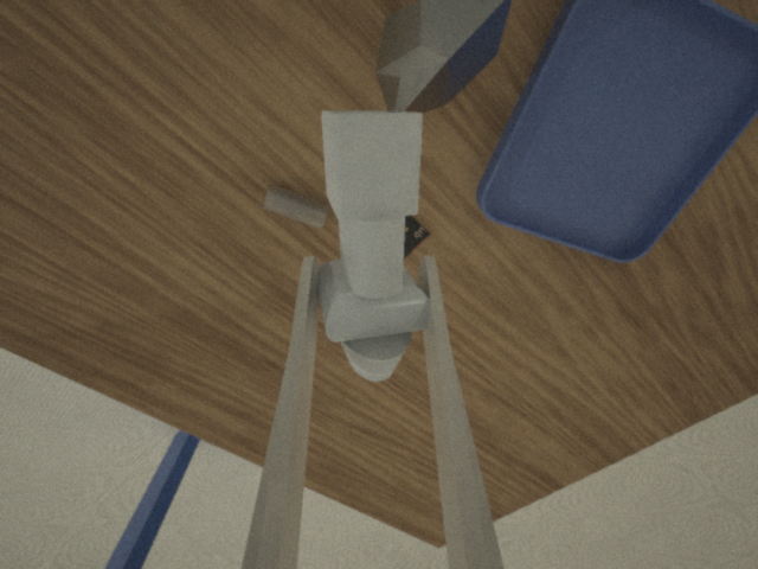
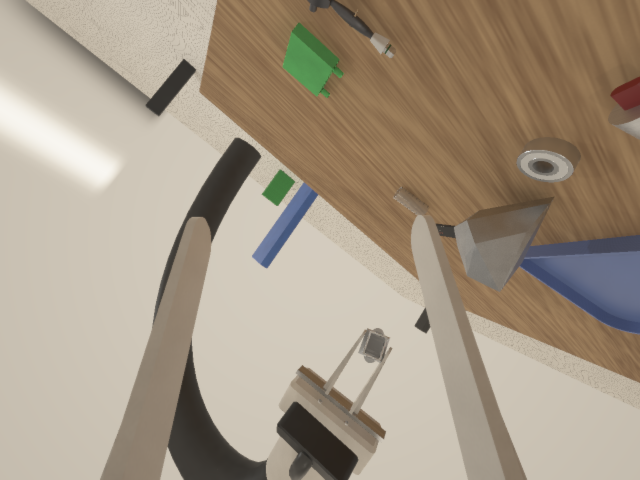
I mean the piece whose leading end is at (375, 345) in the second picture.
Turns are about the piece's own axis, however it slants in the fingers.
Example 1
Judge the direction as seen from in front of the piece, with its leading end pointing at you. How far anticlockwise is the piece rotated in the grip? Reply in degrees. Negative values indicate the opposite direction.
+12
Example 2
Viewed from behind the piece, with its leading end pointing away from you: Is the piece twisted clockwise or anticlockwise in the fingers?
Clockwise
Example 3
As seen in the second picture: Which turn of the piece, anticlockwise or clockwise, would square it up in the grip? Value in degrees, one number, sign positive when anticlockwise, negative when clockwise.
-12
